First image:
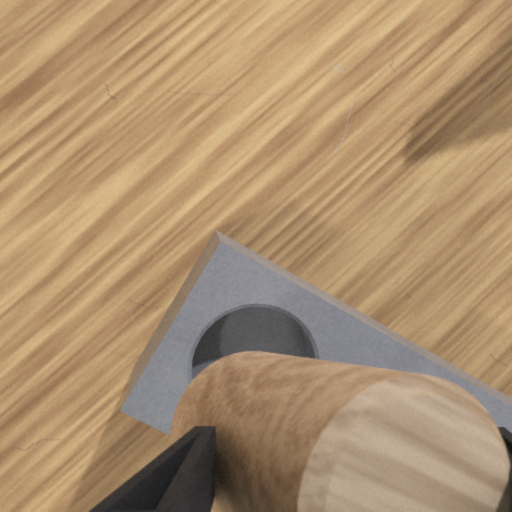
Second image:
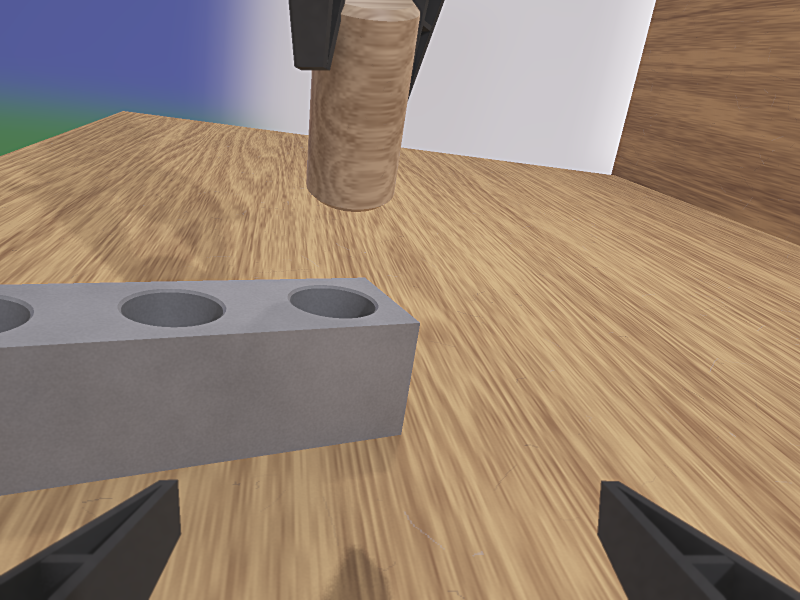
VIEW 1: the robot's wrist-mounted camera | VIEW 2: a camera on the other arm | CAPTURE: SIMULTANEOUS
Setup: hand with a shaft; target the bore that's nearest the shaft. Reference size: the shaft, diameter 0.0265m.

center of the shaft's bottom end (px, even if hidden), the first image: (245, 429)
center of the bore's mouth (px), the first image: (255, 369)
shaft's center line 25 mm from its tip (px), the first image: (304, 455)
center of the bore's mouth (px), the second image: (333, 300)
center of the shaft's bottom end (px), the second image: (350, 192)
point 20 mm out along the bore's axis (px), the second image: (340, 239)
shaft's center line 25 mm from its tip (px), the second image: (357, 113)
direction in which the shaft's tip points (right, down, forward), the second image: [-0.13, 0.78, 0.61]
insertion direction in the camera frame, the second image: [-0.15, 0.93, 0.34]
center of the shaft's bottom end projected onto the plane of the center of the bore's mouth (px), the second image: (337, 296)
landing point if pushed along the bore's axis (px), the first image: (234, 377)
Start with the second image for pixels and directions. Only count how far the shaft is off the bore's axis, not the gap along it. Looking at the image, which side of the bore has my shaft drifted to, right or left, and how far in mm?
Right, 1.1 mm
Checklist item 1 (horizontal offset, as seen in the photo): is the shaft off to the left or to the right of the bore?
Right
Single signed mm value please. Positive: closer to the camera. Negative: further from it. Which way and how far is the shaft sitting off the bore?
-4.5
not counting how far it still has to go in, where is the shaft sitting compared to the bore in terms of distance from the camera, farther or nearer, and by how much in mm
farther, 4.5 mm
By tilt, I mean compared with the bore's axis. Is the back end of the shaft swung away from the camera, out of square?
No
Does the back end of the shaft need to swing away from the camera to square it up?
Yes
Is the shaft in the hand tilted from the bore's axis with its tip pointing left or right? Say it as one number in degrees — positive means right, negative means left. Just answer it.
1
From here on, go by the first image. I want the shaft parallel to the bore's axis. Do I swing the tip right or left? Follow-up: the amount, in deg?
right, 17°
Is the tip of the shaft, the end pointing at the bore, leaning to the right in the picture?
No
